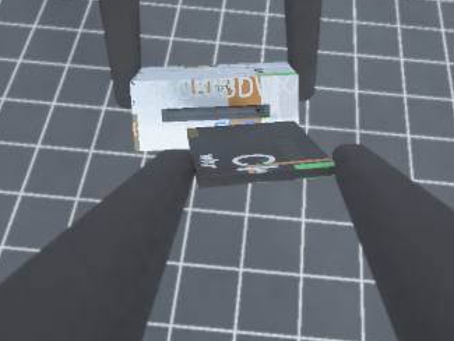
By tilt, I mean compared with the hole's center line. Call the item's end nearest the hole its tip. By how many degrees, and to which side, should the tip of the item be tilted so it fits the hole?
6° to the right
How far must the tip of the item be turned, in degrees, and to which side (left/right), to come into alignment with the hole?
6 degrees, right
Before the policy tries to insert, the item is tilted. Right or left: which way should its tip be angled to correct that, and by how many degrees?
Right, 6 degrees
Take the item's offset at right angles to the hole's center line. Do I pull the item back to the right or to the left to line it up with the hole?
left
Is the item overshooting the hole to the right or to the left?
right
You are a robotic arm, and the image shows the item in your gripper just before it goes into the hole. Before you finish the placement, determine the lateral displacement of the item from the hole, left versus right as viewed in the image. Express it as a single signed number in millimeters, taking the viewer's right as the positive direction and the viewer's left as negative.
+5.5 mm
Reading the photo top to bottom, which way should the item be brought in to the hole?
Toward the top
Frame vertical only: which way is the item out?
Toward the bottom
